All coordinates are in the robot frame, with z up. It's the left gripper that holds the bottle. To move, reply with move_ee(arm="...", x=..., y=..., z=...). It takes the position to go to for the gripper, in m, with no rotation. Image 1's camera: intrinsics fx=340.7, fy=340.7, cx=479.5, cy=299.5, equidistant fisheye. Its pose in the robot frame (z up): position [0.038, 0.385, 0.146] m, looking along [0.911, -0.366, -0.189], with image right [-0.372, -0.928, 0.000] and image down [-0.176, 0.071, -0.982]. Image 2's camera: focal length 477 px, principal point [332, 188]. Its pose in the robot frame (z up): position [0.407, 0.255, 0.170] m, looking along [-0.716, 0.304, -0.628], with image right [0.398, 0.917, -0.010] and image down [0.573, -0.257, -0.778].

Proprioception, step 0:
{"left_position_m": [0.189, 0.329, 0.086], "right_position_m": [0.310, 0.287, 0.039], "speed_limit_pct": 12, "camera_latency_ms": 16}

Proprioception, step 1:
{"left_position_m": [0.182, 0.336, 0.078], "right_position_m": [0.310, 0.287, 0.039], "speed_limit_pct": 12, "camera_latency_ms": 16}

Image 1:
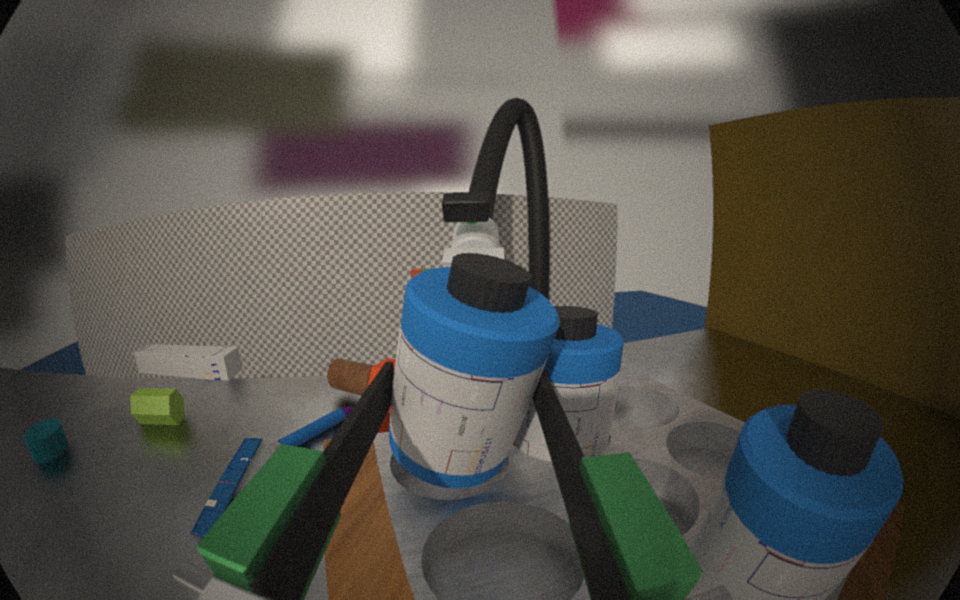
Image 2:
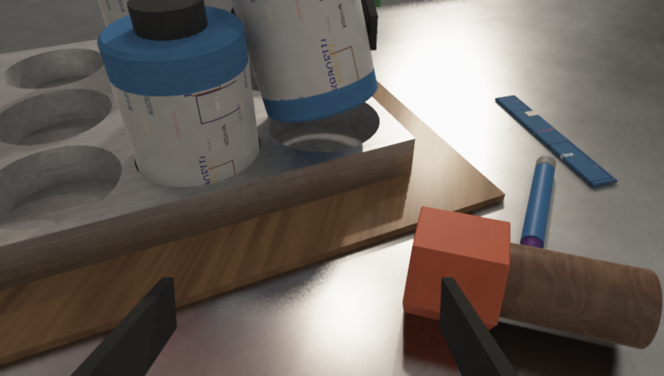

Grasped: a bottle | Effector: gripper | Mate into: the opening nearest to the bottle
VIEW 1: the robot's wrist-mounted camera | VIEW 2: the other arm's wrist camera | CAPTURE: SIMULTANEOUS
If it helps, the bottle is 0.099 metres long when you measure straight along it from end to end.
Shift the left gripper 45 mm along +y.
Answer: move_ee(arm="left", x=0.182, y=0.381, z=0.078)
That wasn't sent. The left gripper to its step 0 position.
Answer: move_ee(arm="left", x=0.189, y=0.329, z=0.086)
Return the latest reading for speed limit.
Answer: 12%
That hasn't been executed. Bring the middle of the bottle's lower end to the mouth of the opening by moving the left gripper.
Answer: move_ee(arm="left", x=0.182, y=0.336, z=0.066)
